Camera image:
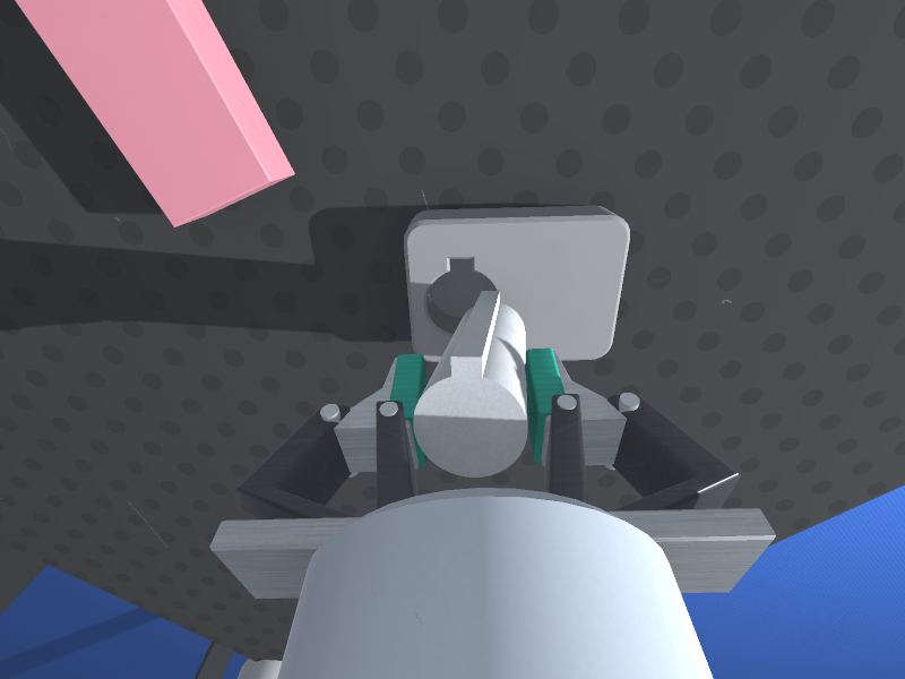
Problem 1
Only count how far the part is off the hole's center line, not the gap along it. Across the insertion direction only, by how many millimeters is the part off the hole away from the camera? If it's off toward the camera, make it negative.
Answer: +12.4 mm

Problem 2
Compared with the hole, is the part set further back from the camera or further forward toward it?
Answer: Further back

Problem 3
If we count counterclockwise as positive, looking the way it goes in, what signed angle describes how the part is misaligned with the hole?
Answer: 2°

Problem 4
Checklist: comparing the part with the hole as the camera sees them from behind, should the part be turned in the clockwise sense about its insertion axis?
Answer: Yes

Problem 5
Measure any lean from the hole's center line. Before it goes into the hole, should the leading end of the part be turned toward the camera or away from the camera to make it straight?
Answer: toward

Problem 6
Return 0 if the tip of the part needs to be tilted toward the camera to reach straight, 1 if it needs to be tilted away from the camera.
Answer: 0

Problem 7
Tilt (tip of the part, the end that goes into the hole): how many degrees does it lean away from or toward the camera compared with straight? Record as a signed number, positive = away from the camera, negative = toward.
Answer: 10°

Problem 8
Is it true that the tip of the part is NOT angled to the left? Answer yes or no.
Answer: yes

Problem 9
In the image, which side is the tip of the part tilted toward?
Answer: Right

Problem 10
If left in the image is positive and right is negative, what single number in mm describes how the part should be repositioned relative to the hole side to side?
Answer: +11.7 mm

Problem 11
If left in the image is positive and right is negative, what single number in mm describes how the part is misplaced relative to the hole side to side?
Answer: -11.7 mm
